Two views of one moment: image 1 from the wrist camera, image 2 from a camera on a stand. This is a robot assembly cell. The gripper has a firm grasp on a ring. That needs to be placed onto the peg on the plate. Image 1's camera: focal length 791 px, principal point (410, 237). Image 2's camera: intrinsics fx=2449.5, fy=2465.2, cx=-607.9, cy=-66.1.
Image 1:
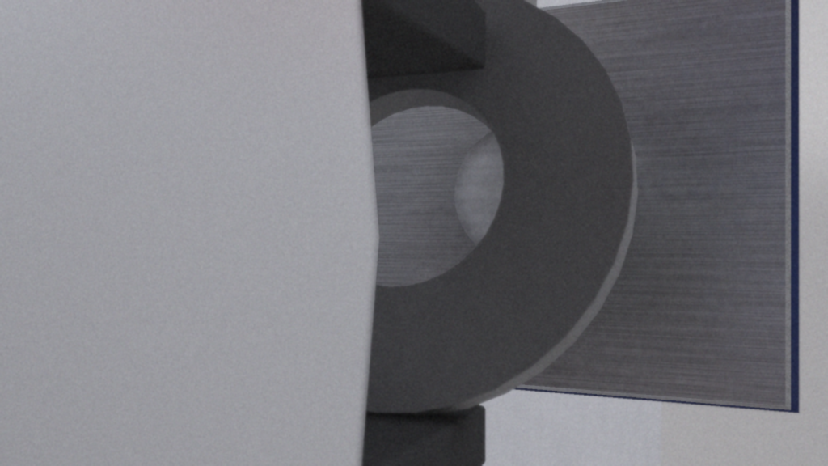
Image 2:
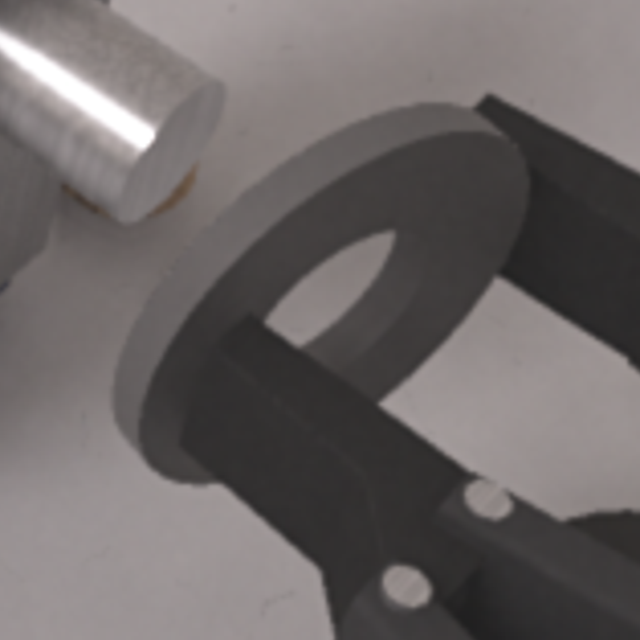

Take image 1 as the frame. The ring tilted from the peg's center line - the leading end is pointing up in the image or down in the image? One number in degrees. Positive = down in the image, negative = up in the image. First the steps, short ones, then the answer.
Leading end at (416, 197)
10 mm back along its center line: (387, 171)
If it were straight, that would be at (382, 194)
The difference has a component of 23.3 px up in the image
At about 8.45 px/mm, that's 23.3 / 8.45 = 2.8 mm
Its rear end leans asin(2.8 / 10) = 16° that way, so its leading end points down in the image
=> 16

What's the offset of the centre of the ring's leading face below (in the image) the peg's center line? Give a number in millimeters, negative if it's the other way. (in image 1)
2.6

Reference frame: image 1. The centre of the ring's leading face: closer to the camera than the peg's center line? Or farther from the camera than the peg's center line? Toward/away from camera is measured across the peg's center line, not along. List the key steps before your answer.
Image 1: leading end at (416, 197), peg at (519, 192)
Image 2: leading end at (305, 284), peg at (172, 152)
Let g be the gap along the axis, d the offset away from image 1's camera, and s the offset downward in image 1
s ≈ 2.6 mm
In image 1 it looks 12.9 mm out along the axis: 0.29 g + 0.96 d - 0.04 s = 12.9
In image 2 it looks 20.8 mm out along the axis: 0.96 g + 0.18 d + 0.21 s = 20.8
Solving: g = 19.7 mm, d = 7.6 mm
=> Farther
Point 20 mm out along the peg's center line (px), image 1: (472, 184)
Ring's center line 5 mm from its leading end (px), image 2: (335, 314)
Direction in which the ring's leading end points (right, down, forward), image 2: [-0.43, -0.59, 0.69]
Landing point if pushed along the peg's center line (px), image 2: (166, 189)
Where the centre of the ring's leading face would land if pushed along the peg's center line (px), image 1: (469, 203)
